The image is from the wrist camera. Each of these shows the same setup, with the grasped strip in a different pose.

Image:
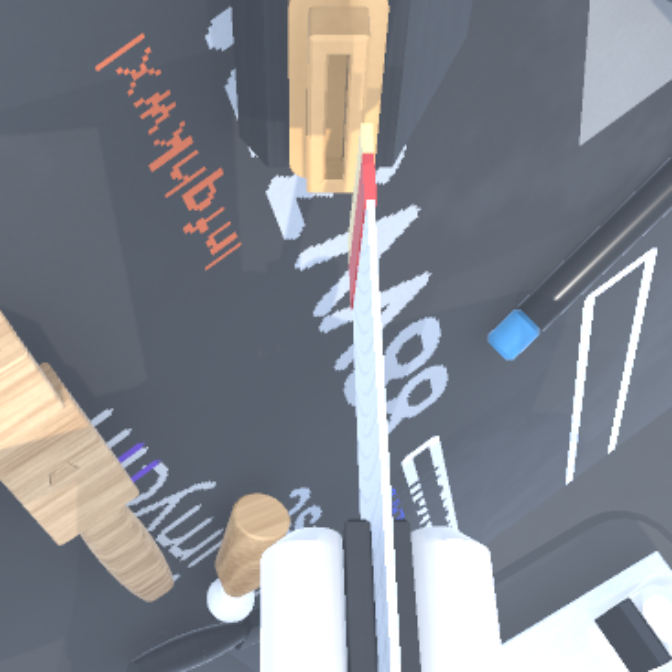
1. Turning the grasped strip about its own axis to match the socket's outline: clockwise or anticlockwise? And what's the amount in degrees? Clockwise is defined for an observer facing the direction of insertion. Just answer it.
Anticlockwise, 1.9 degrees

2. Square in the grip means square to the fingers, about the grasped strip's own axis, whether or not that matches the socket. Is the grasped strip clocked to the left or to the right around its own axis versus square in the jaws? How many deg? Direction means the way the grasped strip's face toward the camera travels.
Right, 1.9 degrees
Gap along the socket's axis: 10.2 mm

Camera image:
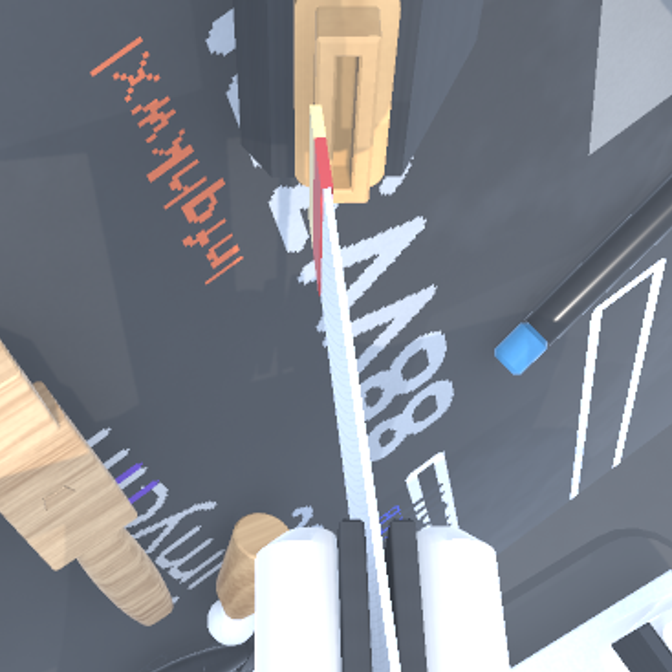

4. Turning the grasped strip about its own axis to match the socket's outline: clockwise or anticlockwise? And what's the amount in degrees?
Clockwise, 0.7 degrees

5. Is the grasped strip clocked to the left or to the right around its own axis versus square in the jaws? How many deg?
Left, 0.5 degrees
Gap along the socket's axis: 5.7 mm
